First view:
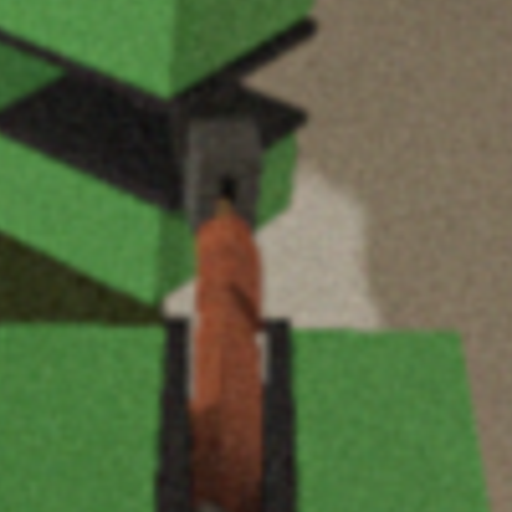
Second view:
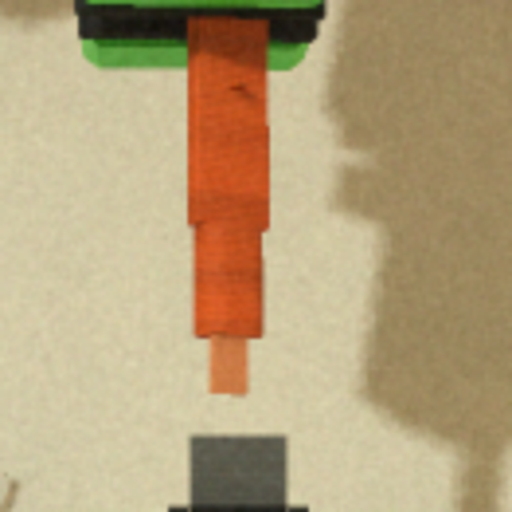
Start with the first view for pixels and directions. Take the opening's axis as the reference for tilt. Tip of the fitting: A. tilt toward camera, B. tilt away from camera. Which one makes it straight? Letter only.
A

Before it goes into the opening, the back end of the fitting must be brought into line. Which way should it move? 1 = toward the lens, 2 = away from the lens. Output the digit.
2

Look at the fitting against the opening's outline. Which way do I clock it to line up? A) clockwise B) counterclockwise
A

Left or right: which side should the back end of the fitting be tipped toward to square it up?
Right

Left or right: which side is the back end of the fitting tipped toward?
Left

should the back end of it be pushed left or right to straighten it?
right

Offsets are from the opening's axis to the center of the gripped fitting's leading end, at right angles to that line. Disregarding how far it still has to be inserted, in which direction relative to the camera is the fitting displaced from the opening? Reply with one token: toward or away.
toward

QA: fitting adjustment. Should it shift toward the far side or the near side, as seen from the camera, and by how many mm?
Far side, 1 mm

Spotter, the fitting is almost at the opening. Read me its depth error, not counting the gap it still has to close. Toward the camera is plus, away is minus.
+1 mm
